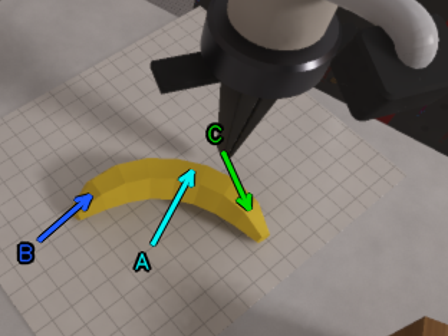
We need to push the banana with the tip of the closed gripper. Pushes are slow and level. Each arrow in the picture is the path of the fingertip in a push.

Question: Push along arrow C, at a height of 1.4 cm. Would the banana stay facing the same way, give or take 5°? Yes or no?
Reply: No
